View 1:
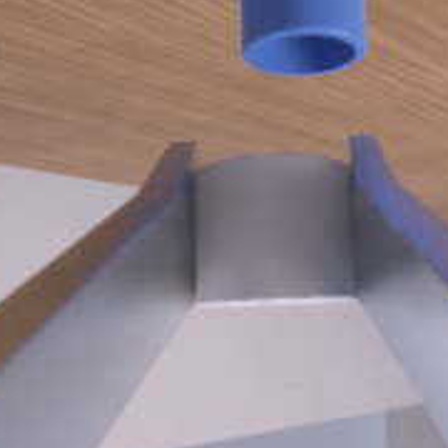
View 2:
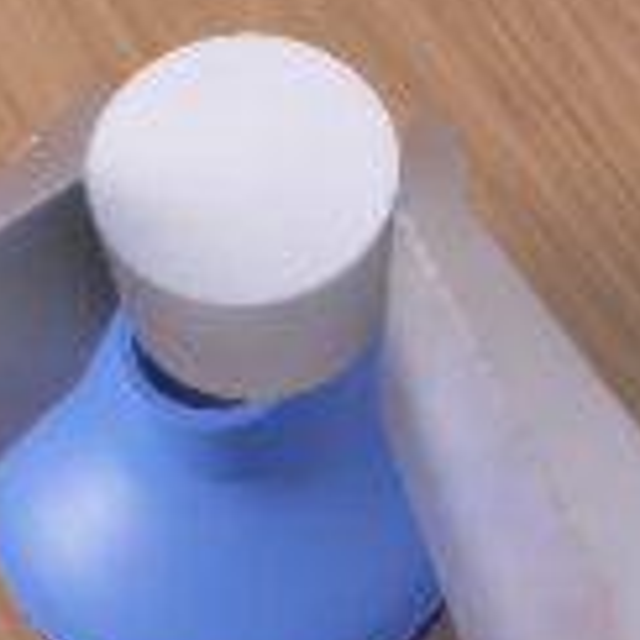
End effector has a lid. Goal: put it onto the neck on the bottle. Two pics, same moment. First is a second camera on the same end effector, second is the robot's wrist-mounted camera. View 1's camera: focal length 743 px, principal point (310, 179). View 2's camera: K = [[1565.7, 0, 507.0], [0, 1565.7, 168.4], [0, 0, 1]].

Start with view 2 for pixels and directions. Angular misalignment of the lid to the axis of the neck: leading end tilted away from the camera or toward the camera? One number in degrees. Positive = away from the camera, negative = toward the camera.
-1
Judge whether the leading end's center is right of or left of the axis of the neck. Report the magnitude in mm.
Right, 5 mm
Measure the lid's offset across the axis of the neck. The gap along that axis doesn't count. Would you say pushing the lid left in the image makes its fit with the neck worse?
No
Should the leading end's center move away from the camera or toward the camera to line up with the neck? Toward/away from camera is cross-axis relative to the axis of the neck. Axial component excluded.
Away
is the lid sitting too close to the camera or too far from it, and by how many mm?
too close to the camera, 4 mm
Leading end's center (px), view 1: (272, 170)
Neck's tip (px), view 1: (304, 55)
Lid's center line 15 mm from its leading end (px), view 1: (275, 266)
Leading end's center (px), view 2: (259, 273)
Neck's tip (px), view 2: (215, 329)
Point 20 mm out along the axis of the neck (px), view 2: (198, 245)
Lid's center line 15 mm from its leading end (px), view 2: (248, 195)
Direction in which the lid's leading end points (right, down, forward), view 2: [-0.08, 0.48, 0.87]
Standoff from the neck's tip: 20 mm
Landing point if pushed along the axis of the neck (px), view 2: (270, 354)
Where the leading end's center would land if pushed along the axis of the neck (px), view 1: (268, 52)
